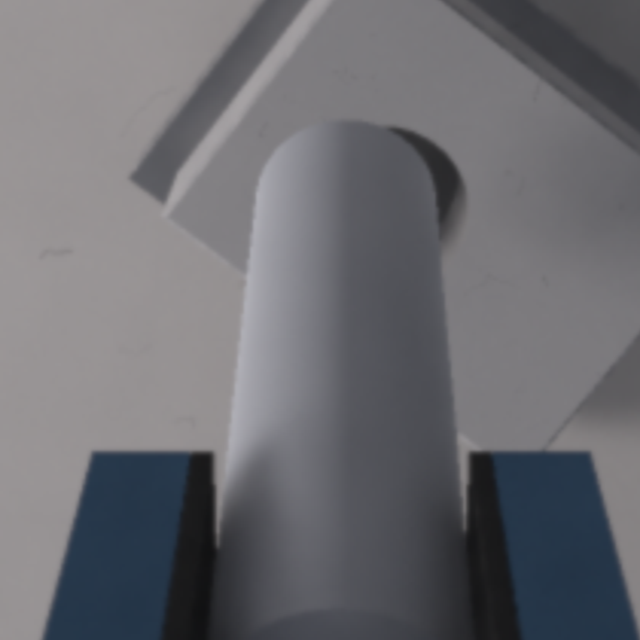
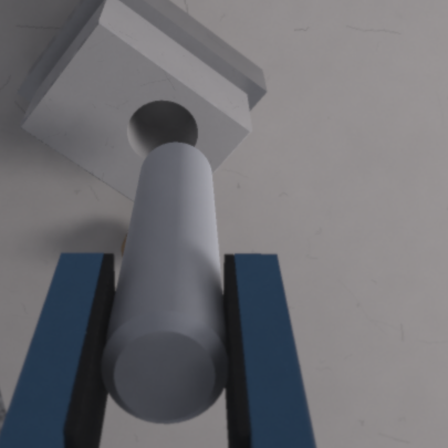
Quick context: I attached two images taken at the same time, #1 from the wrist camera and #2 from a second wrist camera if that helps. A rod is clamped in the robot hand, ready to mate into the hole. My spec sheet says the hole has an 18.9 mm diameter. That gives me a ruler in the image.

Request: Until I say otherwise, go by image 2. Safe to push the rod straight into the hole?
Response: Not yet. Tilt the rod's rear end 10.8 degrees away from the viewer, pivoting on its tip. Move the rod 4.2 mm to the left and 4.4 mm toward the viewer. Then guide it straight in.
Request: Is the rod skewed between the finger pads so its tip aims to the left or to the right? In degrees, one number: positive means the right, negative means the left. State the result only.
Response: -0.4
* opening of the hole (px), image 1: (381, 212)
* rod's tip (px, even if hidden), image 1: (346, 196)
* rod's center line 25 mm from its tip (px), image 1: (344, 302)
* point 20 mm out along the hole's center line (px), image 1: (385, 254)
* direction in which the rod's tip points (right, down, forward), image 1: [0.01, -0.42, 0.91]
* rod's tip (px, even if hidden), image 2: (176, 174)
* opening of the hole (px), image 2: (162, 132)
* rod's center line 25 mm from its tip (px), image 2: (174, 209)
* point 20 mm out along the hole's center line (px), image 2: (159, 168)
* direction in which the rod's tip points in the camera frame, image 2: [0.00, -0.25, 0.97]
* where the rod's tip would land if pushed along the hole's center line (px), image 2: (177, 148)
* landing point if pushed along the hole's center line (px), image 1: (345, 169)
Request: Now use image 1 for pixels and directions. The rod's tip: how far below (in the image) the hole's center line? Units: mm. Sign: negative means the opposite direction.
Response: -4.7
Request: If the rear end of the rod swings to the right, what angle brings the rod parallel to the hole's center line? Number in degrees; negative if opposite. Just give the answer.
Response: +0.4
